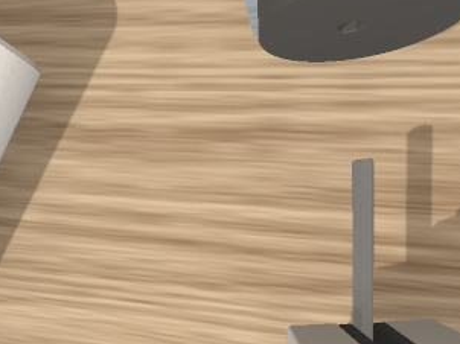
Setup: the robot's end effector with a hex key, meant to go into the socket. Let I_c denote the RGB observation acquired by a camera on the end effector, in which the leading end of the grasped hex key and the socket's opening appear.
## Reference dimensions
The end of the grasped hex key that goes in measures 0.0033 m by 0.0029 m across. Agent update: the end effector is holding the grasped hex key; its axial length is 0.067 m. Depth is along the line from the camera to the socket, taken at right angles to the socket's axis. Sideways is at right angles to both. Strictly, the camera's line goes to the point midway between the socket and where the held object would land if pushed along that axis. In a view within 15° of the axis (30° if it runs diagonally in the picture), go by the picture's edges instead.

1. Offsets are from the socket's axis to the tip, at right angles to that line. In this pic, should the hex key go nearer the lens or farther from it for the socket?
Nearer
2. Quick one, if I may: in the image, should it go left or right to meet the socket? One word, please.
left
